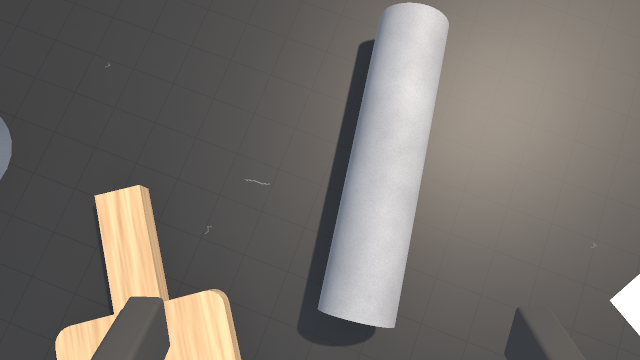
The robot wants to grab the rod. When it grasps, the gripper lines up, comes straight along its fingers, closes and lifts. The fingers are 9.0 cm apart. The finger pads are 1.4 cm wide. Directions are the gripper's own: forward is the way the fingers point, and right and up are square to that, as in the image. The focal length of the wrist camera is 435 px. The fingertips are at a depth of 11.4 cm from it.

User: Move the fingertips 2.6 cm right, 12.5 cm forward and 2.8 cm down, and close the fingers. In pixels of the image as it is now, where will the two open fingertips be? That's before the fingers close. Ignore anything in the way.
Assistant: (293, 200) and (456, 205)

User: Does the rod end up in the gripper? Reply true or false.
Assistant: true

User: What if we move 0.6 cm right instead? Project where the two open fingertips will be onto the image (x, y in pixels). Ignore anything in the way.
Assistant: (191, 323) and (532, 331)

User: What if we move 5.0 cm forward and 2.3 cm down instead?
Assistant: (216, 277) and (447, 283)

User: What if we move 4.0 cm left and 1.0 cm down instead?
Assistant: (24, 346) and (355, 355)
